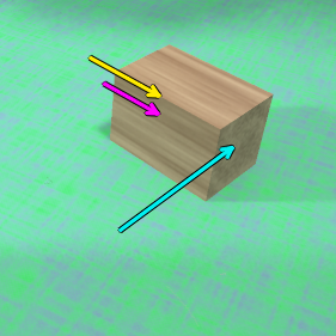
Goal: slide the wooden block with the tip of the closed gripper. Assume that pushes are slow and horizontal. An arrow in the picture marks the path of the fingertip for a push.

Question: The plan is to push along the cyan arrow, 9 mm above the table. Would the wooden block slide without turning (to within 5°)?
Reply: No.
